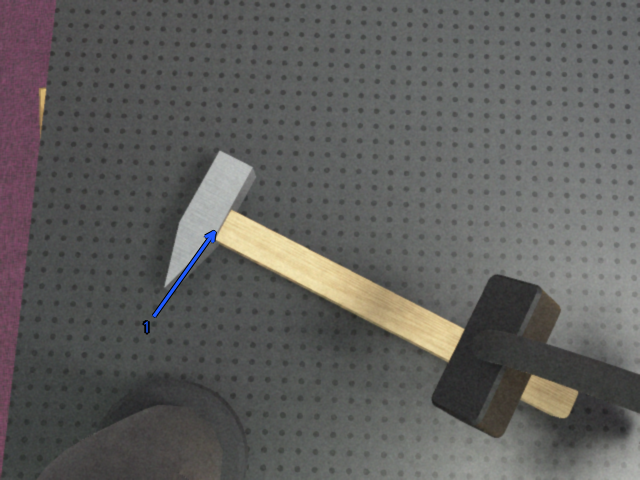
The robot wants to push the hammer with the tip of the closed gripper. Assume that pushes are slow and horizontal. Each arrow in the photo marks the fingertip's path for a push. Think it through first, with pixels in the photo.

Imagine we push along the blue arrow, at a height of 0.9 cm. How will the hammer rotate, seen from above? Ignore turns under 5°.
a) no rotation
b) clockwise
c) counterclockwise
Center of mass: (237, 228)
Path: (154, 315) to (214, 232)
Looking along the push, its line passes 1.1 cm left of the center of mass.
Pushing on the left turns it clockwise.
Answer: b
